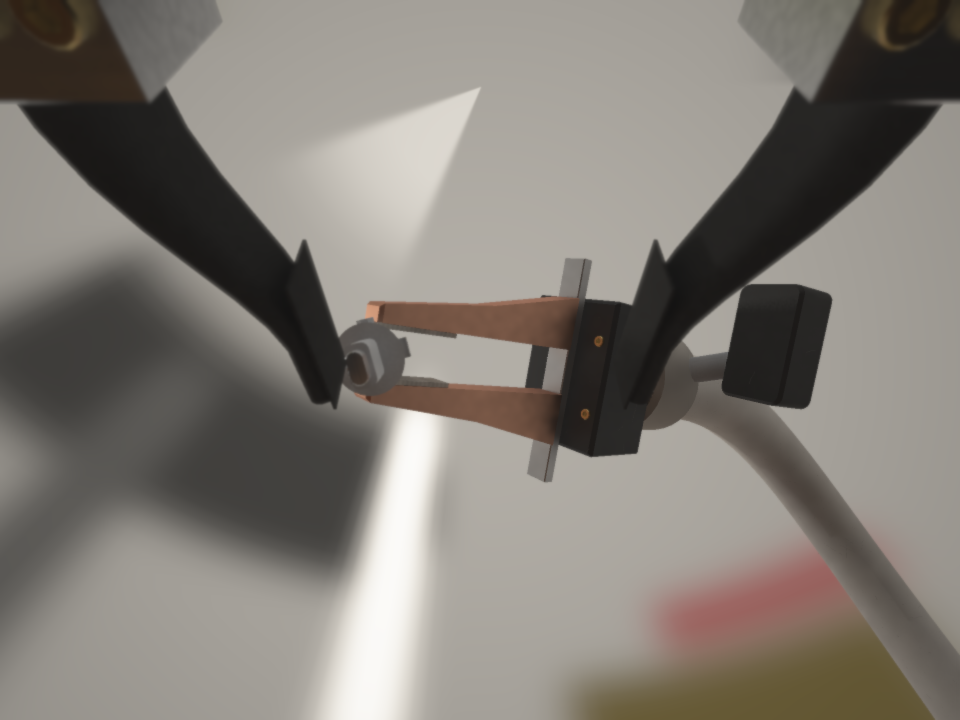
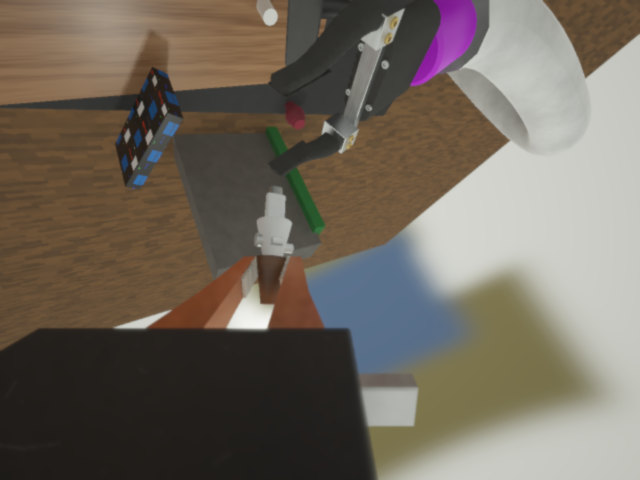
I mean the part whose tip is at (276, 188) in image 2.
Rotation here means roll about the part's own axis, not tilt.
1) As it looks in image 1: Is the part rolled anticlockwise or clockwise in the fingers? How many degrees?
anticlockwise, 24.1°
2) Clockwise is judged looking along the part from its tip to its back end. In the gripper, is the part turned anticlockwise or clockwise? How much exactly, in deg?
anticlockwise, 24.1°
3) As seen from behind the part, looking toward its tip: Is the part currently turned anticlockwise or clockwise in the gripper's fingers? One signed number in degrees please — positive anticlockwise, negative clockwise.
-24.1
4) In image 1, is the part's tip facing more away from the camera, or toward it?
toward
